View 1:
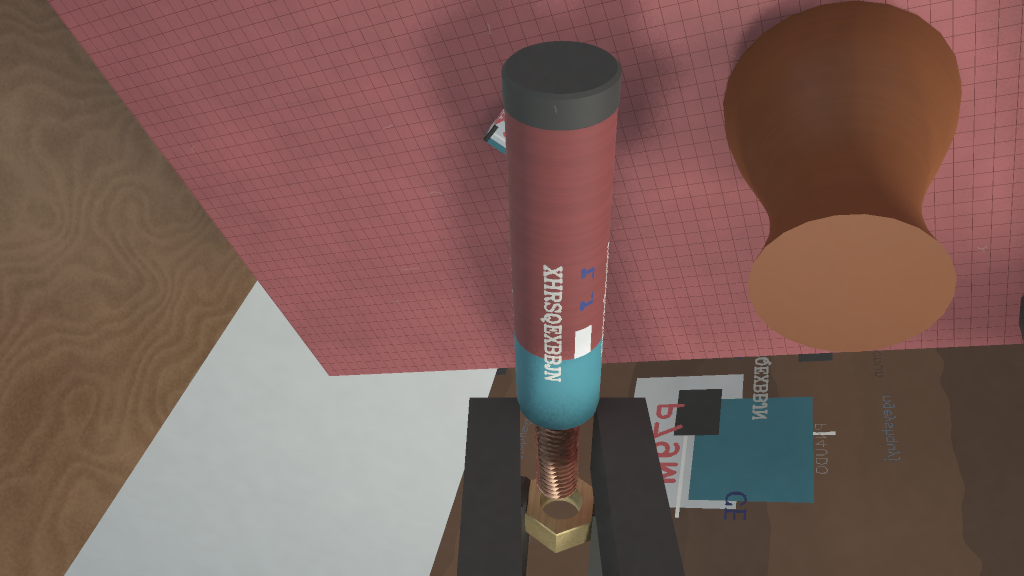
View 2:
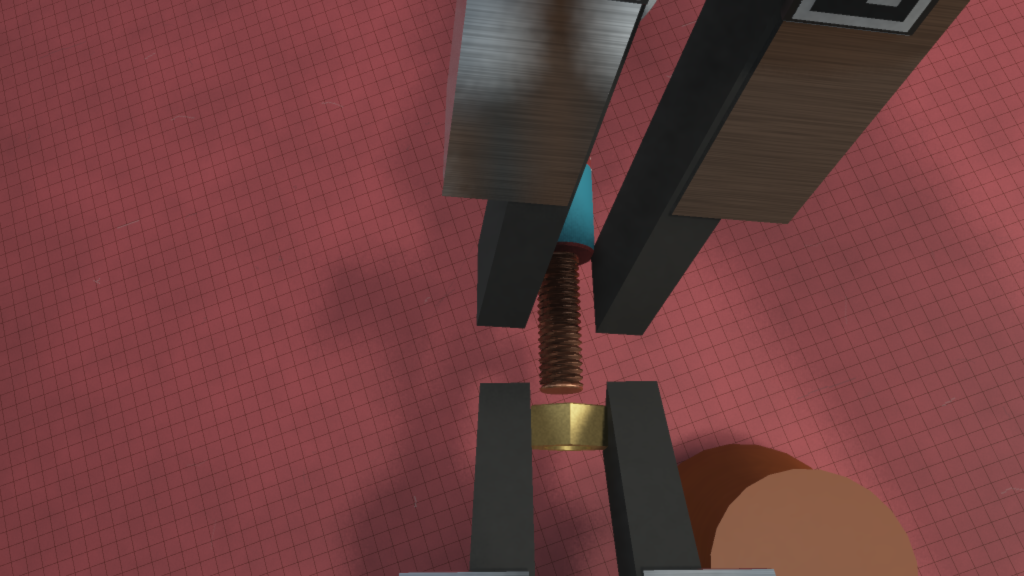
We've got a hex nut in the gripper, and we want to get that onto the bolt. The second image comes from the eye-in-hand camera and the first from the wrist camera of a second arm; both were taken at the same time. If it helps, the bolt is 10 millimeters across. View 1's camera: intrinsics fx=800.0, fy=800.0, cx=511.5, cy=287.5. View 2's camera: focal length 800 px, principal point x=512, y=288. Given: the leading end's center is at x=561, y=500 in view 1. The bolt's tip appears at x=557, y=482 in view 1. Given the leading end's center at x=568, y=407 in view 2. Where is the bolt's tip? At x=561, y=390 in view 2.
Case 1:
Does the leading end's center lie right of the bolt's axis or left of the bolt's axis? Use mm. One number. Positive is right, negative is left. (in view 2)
1
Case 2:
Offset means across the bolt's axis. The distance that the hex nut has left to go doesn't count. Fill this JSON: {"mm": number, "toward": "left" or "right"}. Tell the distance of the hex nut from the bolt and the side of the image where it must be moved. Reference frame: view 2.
{"mm": 1, "toward": "left"}
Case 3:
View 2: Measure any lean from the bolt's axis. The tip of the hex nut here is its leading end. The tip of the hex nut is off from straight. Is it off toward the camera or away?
toward
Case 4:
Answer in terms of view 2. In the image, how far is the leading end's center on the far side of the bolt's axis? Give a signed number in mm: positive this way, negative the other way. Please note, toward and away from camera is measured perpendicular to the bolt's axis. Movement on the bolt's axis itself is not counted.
-2
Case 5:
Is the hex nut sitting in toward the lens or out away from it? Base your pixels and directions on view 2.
in
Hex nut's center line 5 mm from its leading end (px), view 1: x=560, y=511
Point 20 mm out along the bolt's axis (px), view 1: x=556, y=527
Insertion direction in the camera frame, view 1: [-0.03, -0.74, -0.67]
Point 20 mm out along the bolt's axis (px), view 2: x=564, y=484
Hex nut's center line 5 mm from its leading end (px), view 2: x=568, y=431
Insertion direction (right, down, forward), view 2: [-0.01, -0.95, 0.30]
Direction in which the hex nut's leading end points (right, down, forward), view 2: [0.01, -0.96, 0.27]
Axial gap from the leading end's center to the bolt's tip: 4 mm
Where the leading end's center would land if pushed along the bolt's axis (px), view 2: x=567, y=389
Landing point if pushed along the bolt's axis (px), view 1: x=561, y=490
